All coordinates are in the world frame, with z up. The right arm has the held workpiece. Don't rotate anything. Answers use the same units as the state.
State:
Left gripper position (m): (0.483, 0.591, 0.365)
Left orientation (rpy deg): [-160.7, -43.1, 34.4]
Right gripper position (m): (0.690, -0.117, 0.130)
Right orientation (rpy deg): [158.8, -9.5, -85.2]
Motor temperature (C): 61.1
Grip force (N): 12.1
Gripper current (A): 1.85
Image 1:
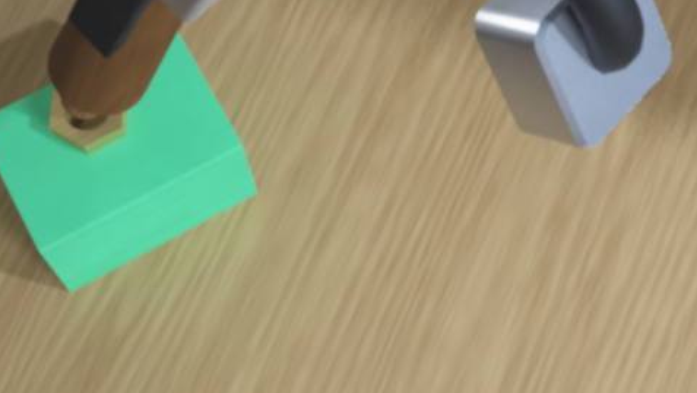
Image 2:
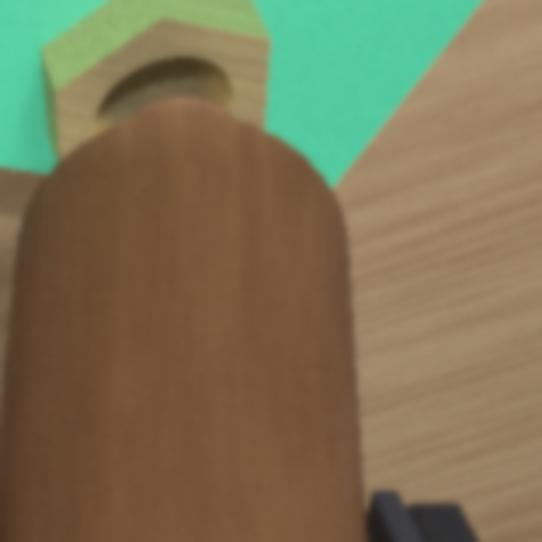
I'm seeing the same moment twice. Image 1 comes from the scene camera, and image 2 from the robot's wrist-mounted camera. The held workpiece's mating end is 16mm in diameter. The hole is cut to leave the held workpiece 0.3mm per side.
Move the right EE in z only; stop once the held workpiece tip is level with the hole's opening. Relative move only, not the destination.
(0.000, 0.000, -0.008)
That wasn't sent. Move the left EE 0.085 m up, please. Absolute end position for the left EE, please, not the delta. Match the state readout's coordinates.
(0.483, 0.591, 0.450)
